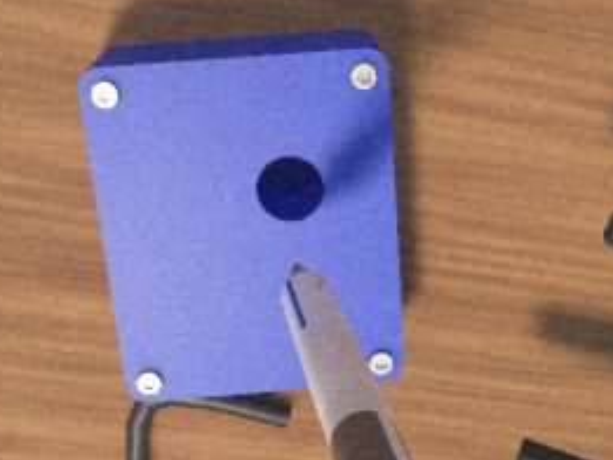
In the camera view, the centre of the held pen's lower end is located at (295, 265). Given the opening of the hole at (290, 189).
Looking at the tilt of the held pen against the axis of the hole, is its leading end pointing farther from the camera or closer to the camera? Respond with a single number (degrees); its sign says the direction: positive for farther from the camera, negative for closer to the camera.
0

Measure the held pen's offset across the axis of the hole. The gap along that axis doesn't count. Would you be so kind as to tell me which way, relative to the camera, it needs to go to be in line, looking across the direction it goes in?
Toward the camera

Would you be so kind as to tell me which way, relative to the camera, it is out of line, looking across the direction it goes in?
Away from the camera

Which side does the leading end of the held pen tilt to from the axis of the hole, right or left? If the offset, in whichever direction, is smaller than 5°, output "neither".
left

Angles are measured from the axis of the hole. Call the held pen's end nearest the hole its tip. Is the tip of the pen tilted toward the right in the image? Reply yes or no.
no
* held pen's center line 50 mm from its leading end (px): (332, 360)
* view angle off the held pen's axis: 20°
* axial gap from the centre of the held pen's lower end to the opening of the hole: 19.2 mm
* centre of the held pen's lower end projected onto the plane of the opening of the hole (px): (293, 236)
